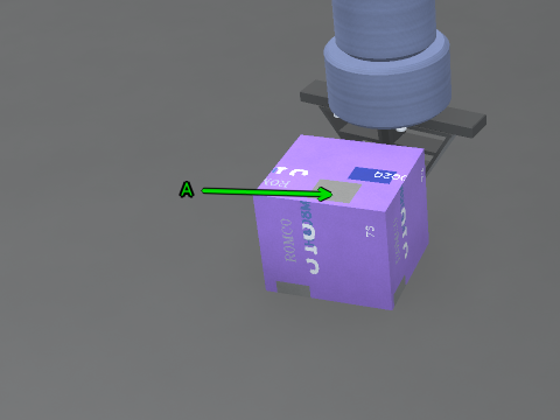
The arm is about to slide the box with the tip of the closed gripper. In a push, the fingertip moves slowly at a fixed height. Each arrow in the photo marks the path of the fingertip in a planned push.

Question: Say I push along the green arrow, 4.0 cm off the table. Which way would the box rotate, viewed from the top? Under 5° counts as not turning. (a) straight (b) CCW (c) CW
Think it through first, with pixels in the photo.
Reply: The push goes from (203, 190) to (329, 194).
In the photo, it goes mostly right.
The center of mass is at (345, 219). Projected to the push's height, it's at (342, 194).
The push's line passes through the center of mass.
Pushing right, through the center of mass, slides it with almost no turn.
Answer: a
